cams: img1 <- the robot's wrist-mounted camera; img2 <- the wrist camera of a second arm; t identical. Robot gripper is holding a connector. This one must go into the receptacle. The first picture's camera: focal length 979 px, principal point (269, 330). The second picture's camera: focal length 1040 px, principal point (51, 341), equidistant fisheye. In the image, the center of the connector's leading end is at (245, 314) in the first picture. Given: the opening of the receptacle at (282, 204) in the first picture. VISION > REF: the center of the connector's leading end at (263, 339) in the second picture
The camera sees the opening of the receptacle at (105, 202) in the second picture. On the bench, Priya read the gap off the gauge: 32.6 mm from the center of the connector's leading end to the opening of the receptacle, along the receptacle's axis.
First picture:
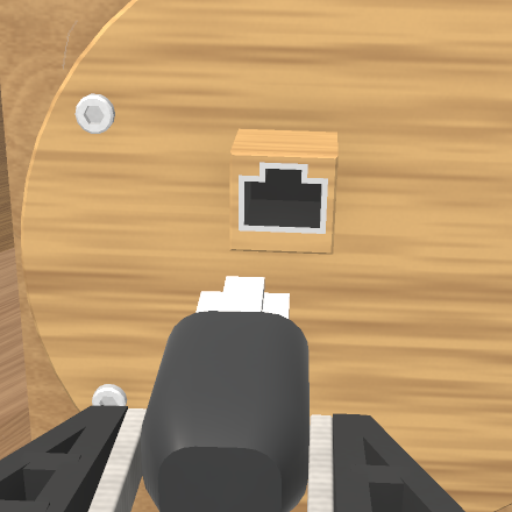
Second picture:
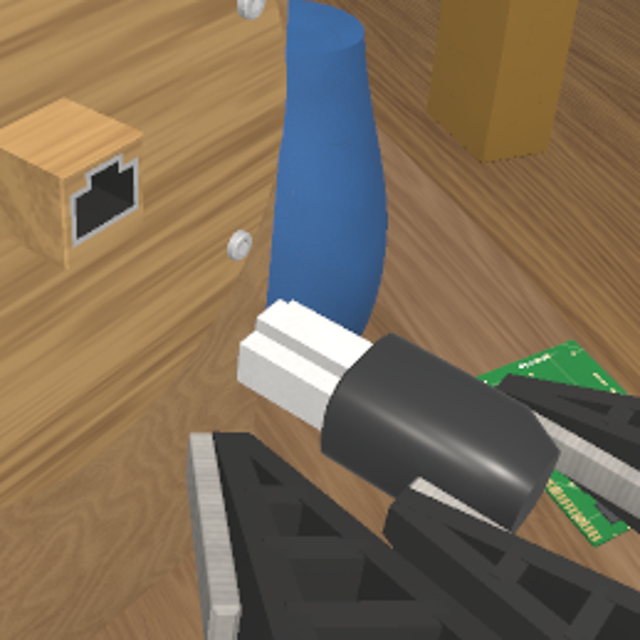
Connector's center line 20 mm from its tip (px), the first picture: (235, 385)
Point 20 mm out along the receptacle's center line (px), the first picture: (276, 245)
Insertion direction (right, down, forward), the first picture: [0.05, -0.40, 0.91]
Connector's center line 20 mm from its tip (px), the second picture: (388, 410)
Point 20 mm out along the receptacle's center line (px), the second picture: (209, 255)
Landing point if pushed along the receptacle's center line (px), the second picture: (90, 242)
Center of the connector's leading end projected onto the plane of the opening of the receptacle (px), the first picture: (260, 236)

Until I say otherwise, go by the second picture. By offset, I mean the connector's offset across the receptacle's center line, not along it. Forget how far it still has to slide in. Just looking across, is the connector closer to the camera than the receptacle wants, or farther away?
farther away

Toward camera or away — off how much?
1 mm away from the camera.

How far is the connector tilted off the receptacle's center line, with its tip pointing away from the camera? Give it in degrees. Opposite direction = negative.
-1

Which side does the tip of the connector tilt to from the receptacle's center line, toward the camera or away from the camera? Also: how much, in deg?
1° toward
